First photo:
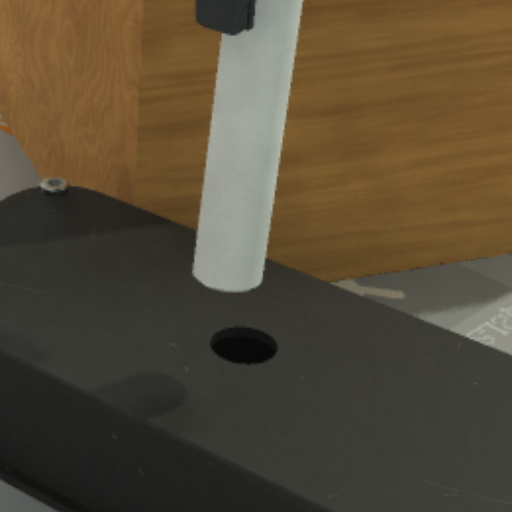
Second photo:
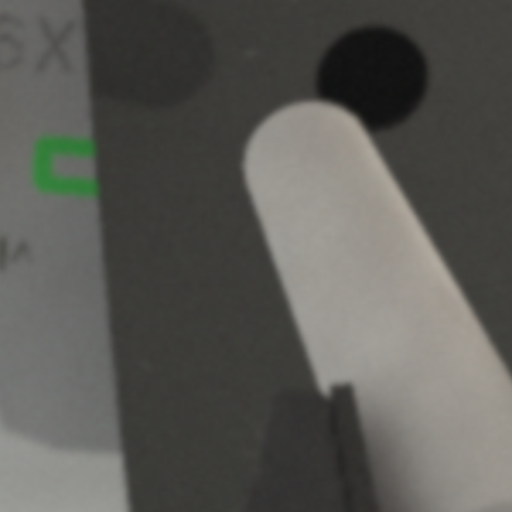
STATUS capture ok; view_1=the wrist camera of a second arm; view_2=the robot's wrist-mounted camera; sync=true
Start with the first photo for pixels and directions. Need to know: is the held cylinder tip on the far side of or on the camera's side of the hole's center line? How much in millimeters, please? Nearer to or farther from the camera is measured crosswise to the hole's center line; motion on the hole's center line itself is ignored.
Camera's side, 6.8 mm

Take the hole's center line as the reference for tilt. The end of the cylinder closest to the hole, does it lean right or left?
It leans left.

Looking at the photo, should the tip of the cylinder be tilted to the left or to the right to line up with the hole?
To the right.

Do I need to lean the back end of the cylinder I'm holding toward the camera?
Yes.

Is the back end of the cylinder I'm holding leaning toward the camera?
No.

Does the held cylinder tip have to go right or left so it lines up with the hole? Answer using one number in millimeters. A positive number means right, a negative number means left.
+3.5

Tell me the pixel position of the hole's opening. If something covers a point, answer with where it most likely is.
(243, 345)

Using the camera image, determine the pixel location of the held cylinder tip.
(226, 278)

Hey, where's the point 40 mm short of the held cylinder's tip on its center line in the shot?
(260, 25)

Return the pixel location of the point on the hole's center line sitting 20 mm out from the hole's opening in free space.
(253, 237)

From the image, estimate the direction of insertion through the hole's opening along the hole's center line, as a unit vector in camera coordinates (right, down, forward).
[-0.01, 0.86, 0.50]

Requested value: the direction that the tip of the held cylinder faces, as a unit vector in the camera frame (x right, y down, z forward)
[-0.07, 0.90, 0.43]

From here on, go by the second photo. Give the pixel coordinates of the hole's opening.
(372, 79)

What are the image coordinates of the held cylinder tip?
(306, 159)

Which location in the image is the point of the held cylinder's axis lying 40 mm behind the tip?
(435, 433)

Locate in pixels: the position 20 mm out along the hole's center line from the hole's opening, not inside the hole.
(404, 167)

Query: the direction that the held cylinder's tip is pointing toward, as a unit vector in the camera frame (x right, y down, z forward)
[-0.16, -0.32, 0.93]

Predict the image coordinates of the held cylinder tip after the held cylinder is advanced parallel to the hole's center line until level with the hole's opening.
(292, 88)

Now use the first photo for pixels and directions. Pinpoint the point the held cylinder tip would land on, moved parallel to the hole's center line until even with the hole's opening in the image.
(219, 366)
